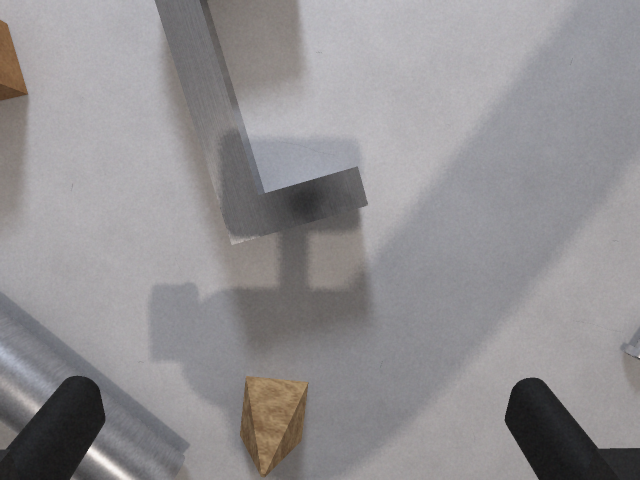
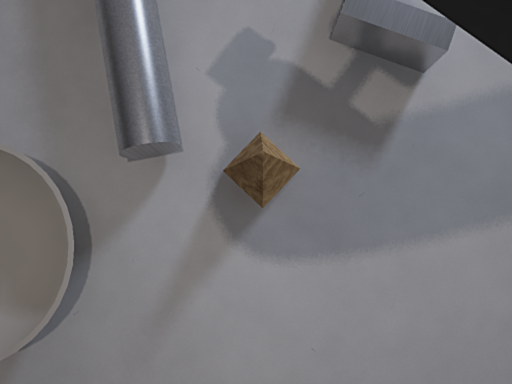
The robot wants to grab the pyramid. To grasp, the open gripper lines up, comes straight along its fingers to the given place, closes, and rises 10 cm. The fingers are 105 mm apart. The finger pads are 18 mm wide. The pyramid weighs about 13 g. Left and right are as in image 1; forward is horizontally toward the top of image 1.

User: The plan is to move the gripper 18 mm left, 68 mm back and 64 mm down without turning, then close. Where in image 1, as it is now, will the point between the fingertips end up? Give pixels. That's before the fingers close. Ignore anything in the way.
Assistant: (268, 473)

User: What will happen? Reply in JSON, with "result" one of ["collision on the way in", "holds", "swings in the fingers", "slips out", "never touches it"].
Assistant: {"result": "holds"}

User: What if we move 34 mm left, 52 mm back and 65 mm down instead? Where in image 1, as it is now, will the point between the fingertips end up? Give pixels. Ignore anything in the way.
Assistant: (230, 439)

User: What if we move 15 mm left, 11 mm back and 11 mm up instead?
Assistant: (246, 467)
